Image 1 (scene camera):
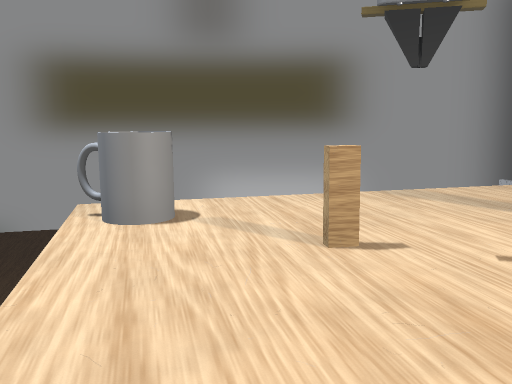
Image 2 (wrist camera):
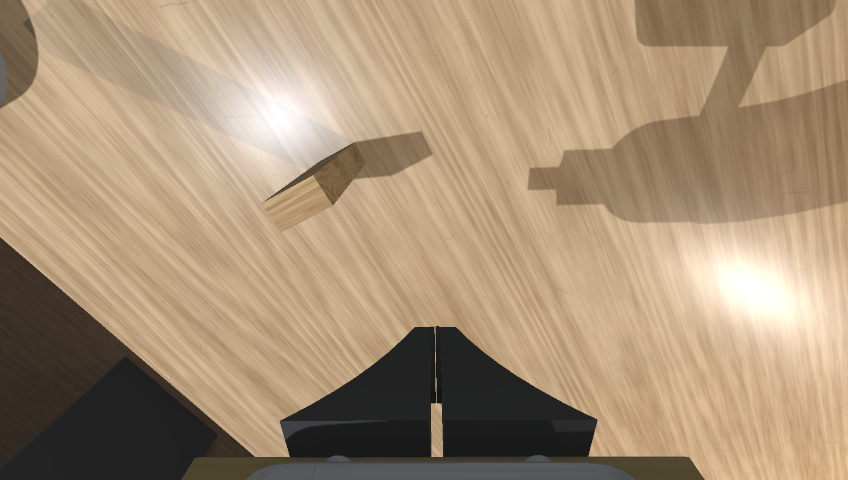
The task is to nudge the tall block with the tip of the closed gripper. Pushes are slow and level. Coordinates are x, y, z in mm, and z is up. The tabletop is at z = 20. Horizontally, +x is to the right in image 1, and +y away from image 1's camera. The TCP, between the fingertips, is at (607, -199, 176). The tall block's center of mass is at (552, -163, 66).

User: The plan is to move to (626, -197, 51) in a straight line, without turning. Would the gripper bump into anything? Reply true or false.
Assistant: false
